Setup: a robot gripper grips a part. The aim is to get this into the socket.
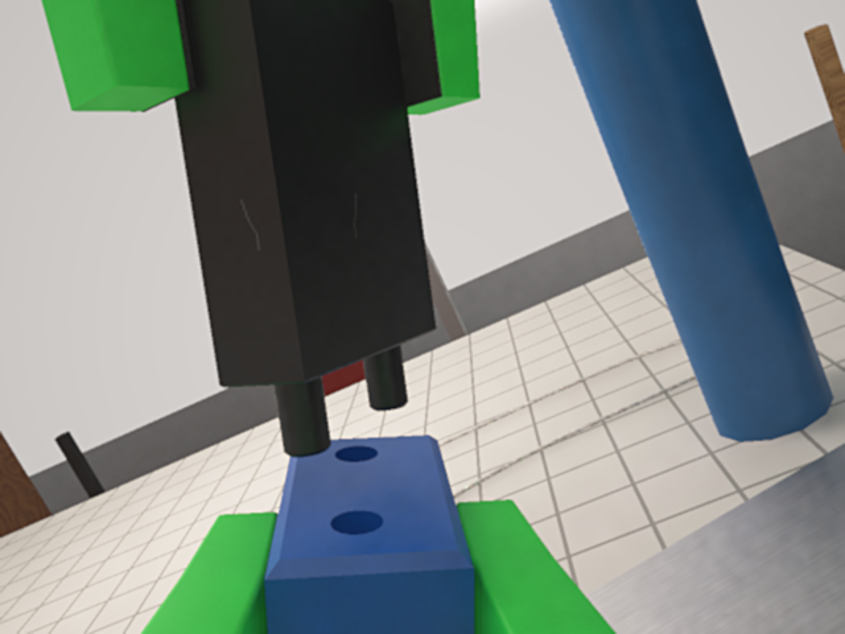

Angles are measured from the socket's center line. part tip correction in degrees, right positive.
-5.8

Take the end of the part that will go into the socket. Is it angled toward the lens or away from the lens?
Toward the lens

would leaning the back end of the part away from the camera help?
no

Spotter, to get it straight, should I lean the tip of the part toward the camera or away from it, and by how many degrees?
Away from the camera, 7.3°
